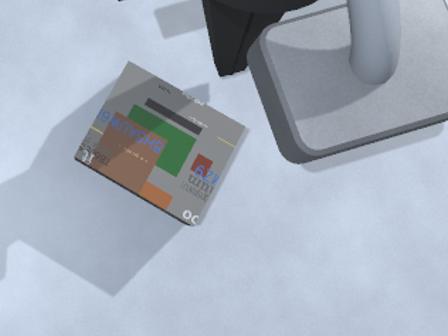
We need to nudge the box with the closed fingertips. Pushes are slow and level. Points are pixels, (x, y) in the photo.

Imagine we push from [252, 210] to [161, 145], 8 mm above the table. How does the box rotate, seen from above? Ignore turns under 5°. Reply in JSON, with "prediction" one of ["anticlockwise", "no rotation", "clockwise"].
{"prediction": "no rotation"}
